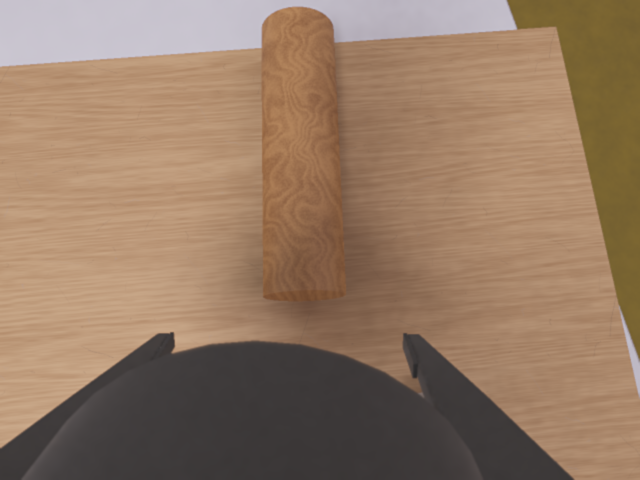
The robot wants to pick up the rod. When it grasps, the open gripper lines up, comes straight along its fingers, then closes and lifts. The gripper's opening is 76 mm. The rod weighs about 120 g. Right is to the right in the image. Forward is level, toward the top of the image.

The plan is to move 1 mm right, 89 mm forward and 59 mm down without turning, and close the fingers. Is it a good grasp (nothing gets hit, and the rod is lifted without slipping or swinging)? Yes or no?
No
